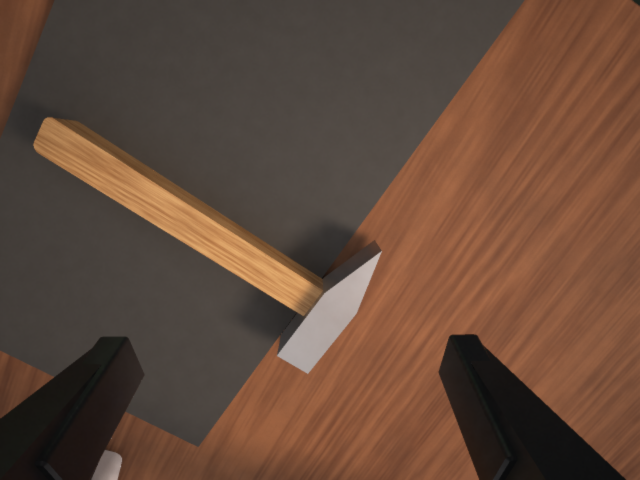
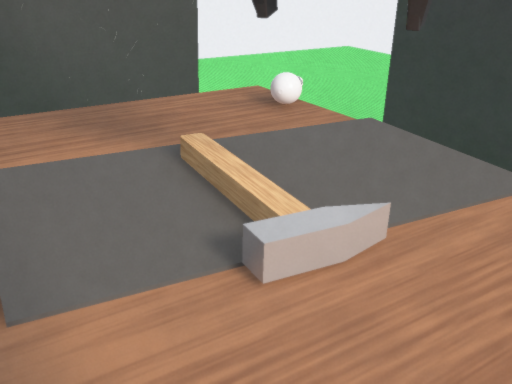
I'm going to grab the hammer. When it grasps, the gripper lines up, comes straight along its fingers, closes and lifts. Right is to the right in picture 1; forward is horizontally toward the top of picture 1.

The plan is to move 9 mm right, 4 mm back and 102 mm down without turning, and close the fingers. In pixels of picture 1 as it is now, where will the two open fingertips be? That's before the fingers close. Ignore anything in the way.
(248, 253) and (391, 253)

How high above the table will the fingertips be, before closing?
29 mm

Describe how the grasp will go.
The fingers miss it, and close on air.

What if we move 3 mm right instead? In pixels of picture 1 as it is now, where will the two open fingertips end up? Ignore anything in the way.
(147, 356) and (451, 354)
